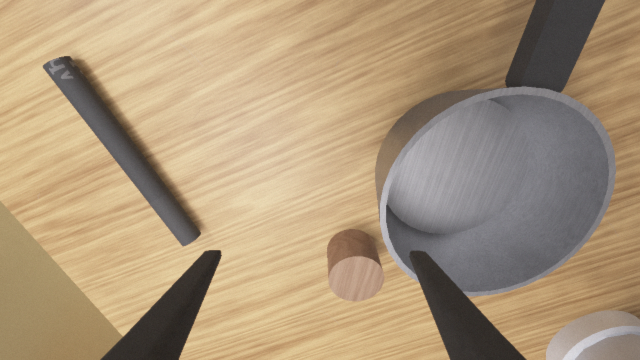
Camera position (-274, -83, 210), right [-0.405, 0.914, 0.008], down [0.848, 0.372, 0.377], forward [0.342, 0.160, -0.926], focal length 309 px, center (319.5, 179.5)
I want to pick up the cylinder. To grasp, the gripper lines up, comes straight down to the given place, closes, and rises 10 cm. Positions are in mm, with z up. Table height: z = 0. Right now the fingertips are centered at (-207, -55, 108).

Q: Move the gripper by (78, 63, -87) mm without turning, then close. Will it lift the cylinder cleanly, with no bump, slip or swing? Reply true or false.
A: false

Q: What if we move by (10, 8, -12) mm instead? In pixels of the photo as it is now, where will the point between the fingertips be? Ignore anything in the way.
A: (323, 260)

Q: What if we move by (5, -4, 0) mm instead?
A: (301, 259)

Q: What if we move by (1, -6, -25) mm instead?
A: (303, 218)
